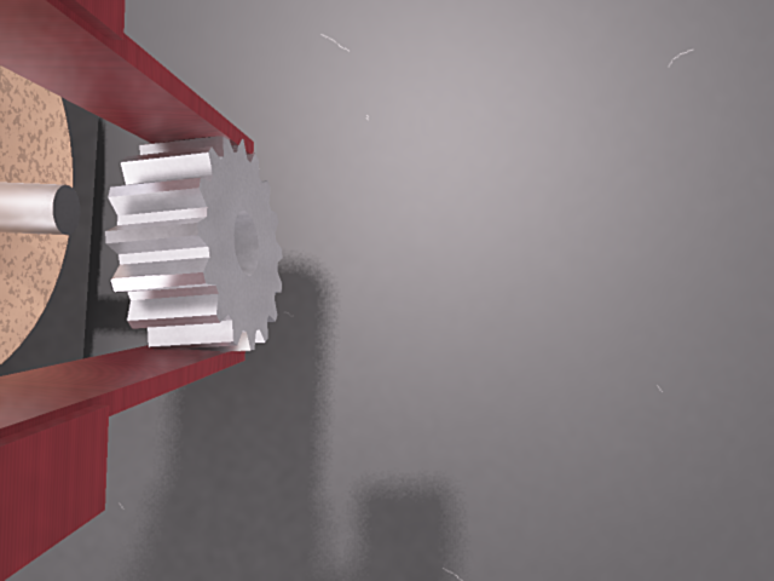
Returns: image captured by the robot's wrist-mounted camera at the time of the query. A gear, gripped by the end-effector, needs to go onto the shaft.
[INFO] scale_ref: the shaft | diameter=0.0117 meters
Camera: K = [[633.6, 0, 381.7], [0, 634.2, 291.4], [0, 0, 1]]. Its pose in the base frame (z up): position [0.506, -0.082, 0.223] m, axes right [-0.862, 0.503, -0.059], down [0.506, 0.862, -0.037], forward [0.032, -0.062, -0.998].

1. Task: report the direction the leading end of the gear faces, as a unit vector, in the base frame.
[0.89, -0.45, -0.12]
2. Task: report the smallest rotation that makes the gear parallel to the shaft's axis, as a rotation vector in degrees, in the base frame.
[-4, -6, -6]
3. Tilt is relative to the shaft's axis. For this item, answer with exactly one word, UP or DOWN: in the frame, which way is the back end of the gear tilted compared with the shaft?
UP
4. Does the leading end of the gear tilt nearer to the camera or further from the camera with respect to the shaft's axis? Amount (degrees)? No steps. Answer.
further, 6°
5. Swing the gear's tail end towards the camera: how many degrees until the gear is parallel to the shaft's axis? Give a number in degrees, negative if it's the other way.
-6
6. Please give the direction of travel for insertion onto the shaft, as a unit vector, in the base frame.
[0.84, -0.55, 0.00]
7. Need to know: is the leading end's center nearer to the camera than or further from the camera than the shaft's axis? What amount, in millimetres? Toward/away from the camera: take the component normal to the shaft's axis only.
nearer, 7 mm
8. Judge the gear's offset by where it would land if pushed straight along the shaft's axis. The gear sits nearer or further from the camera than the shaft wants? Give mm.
Nearer, 7 mm.
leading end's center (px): (168, 250)
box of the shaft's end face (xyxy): [52, 184, 80, 235]
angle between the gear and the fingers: 84°
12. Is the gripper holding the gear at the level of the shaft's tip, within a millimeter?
no
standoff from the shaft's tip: 27 mm
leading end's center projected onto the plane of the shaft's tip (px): (50, 245)
